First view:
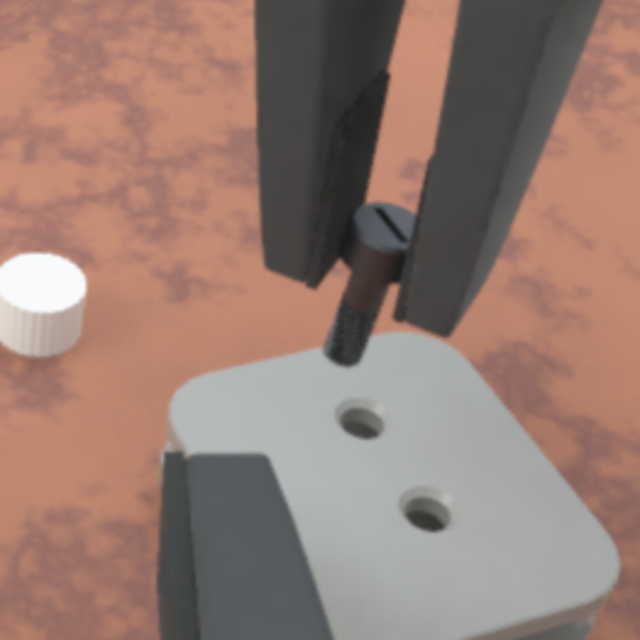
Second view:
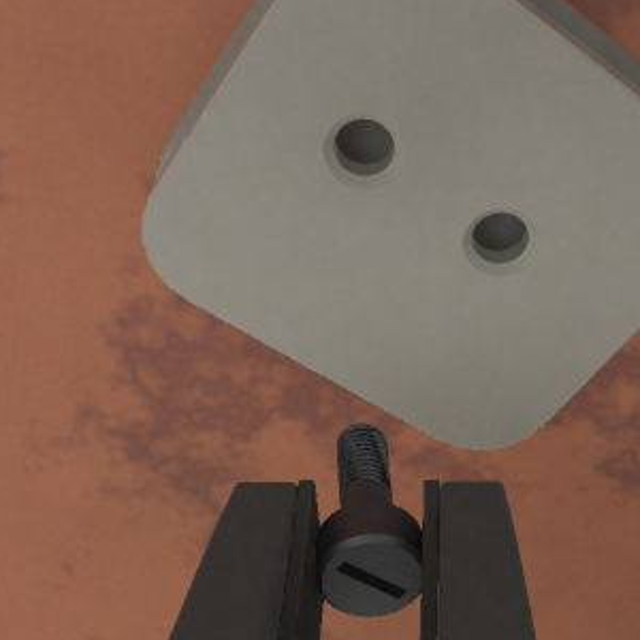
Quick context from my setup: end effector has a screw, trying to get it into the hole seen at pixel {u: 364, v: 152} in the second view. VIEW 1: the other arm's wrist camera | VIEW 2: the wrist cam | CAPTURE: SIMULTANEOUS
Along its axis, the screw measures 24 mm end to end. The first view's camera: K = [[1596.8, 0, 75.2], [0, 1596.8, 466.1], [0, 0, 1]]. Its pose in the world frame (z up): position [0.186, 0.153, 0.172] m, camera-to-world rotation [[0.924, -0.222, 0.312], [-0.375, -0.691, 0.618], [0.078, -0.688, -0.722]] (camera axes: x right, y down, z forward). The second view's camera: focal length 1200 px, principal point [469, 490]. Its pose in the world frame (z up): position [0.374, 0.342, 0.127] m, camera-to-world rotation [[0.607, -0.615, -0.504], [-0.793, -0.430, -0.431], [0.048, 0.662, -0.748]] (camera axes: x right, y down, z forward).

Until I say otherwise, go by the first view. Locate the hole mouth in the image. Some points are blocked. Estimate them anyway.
[363, 418]

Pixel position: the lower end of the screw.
[341, 354]

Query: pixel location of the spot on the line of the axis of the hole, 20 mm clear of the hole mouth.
[389, 329]

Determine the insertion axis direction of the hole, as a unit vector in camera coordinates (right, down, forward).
[-0.08, 0.69, 0.72]

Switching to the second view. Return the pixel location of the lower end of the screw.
[361, 443]

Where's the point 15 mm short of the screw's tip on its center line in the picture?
[368, 525]

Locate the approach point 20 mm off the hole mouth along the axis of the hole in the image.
[361, 233]

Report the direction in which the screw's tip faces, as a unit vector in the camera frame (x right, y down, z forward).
[-0.11, -0.62, 0.78]

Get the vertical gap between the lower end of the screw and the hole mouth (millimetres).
30.2

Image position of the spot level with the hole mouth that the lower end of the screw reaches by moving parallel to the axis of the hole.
[365, 302]

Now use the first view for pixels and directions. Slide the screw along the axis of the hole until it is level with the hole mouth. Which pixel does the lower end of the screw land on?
[304, 494]

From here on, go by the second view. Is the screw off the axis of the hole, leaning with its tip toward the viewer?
no

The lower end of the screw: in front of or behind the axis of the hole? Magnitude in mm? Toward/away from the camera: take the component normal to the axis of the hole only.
21.7 mm behind

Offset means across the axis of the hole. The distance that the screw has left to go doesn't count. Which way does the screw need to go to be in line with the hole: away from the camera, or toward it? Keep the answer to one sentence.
It needs to go toward the camera.

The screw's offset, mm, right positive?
0.9 mm

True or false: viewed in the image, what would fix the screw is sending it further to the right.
False

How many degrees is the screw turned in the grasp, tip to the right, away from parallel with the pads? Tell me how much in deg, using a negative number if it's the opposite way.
-6

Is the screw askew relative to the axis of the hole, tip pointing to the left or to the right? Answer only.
left

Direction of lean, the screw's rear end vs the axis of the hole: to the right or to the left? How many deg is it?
4° right
